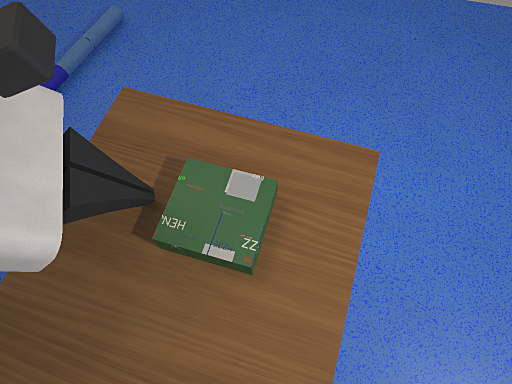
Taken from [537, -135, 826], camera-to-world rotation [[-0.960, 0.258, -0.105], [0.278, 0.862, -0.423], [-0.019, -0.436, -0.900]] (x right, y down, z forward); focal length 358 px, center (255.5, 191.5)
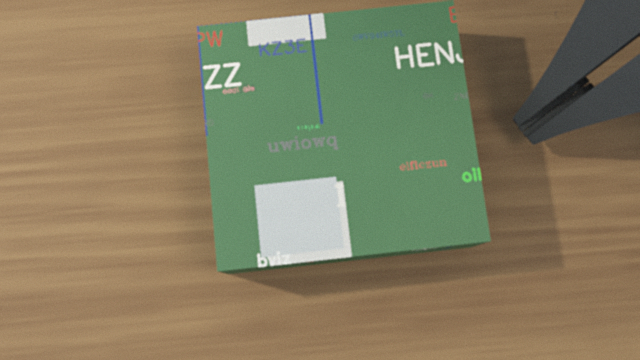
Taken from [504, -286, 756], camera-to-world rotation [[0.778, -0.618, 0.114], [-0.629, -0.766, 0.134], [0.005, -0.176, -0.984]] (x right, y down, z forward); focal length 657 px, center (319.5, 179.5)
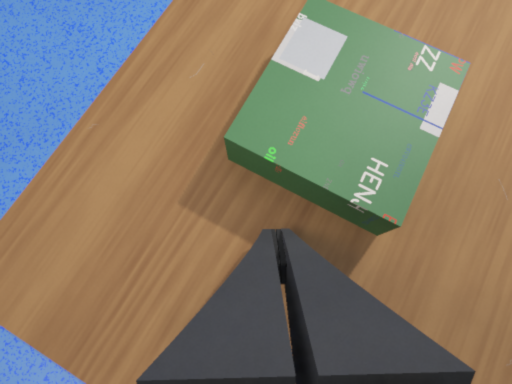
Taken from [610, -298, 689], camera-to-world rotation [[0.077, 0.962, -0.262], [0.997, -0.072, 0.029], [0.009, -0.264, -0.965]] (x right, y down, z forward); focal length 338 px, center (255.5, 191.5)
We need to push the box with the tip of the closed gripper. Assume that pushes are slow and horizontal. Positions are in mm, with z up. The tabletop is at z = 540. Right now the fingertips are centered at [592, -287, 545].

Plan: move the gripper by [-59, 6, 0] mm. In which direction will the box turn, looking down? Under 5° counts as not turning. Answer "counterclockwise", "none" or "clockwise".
clockwise
